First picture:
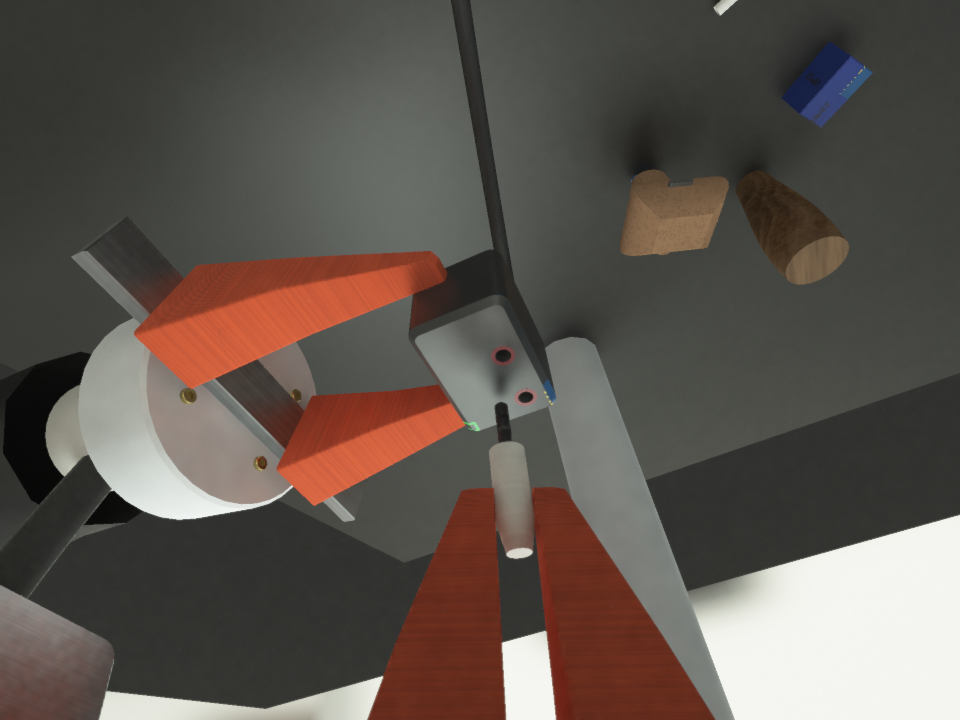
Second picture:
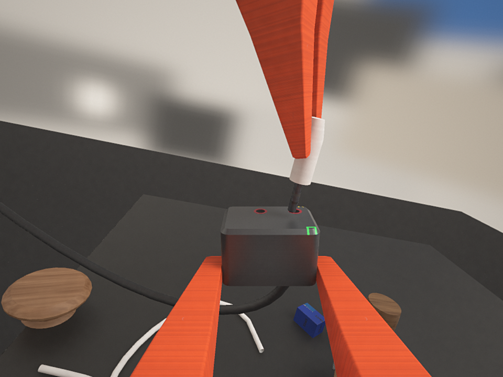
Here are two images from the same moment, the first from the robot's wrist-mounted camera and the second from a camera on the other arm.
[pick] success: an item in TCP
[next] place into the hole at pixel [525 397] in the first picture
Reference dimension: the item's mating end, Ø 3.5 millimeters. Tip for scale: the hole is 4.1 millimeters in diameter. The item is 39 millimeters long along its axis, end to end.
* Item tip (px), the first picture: (500, 404)
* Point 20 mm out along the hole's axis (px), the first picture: (534, 453)
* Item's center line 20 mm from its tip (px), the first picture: (509, 472)
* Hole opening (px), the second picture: (295, 211)
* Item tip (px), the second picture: (291, 211)
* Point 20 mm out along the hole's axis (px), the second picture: (297, 167)
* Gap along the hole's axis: 2.5 mm
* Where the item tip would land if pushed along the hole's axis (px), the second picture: (291, 216)
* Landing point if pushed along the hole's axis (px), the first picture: (500, 398)
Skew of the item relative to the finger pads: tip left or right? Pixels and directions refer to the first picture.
Left
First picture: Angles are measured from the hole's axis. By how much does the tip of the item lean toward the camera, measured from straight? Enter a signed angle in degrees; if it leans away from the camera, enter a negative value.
12°
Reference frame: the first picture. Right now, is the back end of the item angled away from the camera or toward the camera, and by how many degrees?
Away from the camera, 12 degrees
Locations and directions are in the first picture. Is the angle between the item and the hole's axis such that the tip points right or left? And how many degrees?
1° left
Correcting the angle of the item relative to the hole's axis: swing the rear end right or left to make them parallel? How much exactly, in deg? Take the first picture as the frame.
1° left
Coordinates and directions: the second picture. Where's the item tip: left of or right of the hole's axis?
Left
